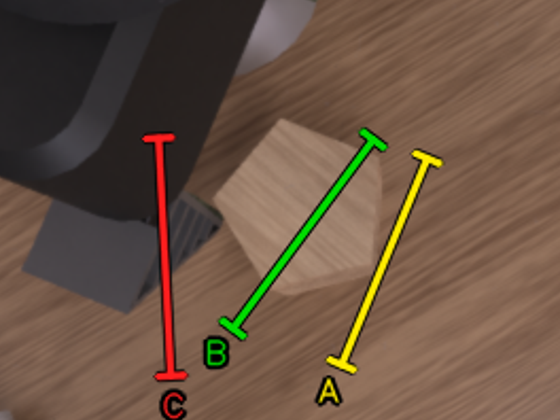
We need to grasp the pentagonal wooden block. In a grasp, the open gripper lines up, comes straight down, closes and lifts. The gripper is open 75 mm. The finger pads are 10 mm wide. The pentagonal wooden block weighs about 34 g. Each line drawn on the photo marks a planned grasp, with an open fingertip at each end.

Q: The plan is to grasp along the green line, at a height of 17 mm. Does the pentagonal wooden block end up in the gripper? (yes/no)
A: yes
